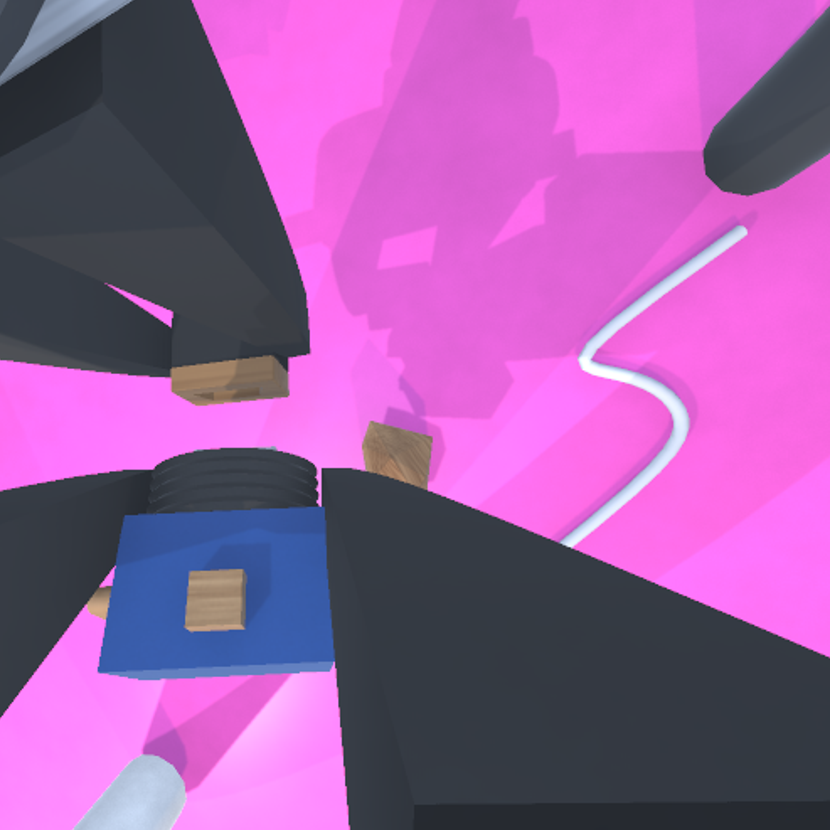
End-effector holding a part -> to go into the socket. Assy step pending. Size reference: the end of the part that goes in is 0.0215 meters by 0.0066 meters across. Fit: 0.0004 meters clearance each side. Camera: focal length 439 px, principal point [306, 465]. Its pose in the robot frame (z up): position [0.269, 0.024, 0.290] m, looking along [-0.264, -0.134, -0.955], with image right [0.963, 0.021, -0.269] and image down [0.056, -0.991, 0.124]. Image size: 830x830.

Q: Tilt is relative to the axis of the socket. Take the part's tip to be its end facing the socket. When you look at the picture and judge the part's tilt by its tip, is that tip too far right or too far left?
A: The tip is too far right.
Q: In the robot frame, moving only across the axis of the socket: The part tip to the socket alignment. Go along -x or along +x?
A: -x
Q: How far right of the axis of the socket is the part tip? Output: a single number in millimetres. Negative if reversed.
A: 1.3
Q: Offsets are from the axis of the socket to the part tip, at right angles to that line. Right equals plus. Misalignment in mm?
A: 1.3 mm
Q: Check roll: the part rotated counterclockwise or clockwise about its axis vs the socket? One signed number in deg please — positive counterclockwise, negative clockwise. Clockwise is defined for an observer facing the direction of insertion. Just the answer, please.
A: -14
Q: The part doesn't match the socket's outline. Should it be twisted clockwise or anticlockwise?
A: anticlockwise
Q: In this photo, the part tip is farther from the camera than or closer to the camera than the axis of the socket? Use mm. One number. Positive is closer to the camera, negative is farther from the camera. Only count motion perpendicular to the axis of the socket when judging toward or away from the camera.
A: 17.8
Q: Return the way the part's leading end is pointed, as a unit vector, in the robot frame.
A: [-0.22, 0.80, -0.56]
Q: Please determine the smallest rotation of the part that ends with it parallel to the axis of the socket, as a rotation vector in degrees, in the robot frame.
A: [19, 1, -7]
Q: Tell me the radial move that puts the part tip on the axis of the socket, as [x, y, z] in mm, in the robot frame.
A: [-8.4, -5.1, -14.9]
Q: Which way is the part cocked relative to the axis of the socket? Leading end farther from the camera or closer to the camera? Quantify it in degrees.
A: 20 deg farther
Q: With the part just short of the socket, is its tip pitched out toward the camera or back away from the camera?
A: Back away from the camera
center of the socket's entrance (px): [231, 394]
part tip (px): [236, 454]
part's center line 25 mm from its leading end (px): [232, 547]
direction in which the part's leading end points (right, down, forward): [-0.04, -0.87, 0.49]
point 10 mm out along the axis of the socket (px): [231, 426]
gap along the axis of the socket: 21.8 mm
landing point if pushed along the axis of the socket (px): [236, 374]
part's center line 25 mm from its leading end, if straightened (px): [236, 552]
